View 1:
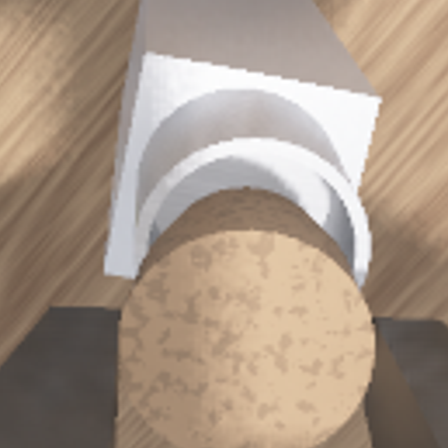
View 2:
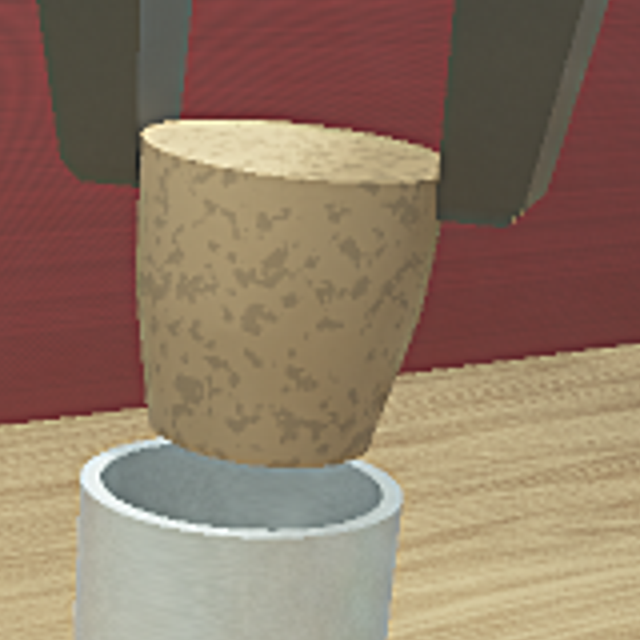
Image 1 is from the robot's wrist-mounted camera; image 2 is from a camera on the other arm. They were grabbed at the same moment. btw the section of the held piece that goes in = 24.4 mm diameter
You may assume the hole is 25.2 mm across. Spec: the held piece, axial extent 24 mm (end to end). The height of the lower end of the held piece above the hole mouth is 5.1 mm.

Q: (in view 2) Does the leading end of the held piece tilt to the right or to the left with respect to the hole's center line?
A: Left

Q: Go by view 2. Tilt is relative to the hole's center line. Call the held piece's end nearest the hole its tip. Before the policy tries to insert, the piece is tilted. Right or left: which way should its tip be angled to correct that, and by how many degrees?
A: Right, 3 degrees

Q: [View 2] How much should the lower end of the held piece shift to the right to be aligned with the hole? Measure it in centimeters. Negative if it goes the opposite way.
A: -0.1
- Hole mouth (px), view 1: (252, 252)
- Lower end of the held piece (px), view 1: (244, 266)
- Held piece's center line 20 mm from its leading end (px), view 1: (245, 334)
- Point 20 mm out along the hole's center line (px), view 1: (264, 317)
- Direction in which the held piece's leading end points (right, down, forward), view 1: [0.07, -0.42, 0.90]
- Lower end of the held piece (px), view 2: (258, 430)
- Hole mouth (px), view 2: (240, 483)
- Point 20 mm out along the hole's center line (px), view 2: (258, 259)
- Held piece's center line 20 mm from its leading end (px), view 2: (289, 203)
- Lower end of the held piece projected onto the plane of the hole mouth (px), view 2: (254, 485)
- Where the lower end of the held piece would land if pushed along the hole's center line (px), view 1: (241, 250)
